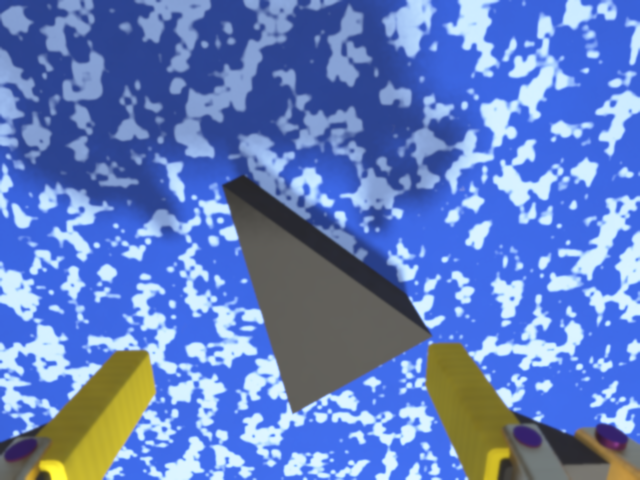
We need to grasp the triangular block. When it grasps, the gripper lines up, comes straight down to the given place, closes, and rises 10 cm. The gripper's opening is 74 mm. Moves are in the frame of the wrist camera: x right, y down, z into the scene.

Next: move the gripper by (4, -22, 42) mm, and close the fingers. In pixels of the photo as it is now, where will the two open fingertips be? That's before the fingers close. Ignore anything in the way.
(214, 276) and (404, 272)

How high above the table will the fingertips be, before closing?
25 mm

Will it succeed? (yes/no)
yes
